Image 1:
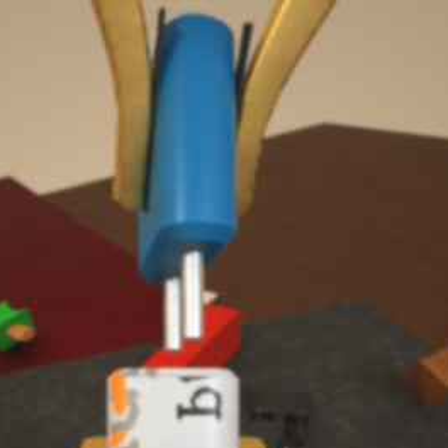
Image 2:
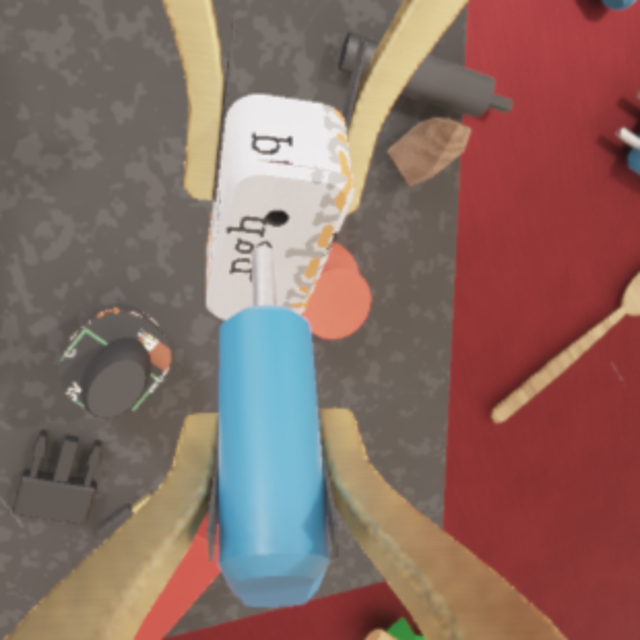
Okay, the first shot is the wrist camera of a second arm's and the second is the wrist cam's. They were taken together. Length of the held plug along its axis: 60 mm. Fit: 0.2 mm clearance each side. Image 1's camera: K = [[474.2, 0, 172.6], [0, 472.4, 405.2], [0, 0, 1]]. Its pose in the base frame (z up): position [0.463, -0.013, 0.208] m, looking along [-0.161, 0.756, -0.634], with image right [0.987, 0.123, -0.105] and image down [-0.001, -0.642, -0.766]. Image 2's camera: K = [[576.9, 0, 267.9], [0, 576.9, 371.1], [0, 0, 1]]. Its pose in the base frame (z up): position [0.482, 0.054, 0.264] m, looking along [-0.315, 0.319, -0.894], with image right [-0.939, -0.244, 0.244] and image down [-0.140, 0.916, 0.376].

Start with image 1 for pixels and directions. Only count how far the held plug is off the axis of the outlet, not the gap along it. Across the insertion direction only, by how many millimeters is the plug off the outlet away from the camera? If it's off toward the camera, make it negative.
+2.0 mm
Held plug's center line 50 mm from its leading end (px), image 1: (181, 122)
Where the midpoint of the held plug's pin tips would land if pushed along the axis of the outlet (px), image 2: (262, 256)
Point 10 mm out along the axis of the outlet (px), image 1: (179, 330)
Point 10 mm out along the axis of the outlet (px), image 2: (269, 289)
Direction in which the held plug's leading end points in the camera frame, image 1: [0.01, 1.00, -0.01]
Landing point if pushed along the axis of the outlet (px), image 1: (182, 377)
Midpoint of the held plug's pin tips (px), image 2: (263, 282)
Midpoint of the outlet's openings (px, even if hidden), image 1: (179, 376)
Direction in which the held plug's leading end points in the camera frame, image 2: [-0.03, -0.88, 0.47]
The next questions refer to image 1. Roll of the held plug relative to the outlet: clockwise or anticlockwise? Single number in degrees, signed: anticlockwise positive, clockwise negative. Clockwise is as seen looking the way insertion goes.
11.7
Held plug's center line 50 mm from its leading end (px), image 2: (272, 528)
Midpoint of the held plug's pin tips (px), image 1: (182, 346)
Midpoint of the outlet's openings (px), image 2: (267, 250)
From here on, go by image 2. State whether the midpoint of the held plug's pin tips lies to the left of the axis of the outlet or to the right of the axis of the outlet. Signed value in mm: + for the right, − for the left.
-1.1
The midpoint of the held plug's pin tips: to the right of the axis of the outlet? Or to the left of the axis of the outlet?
Left
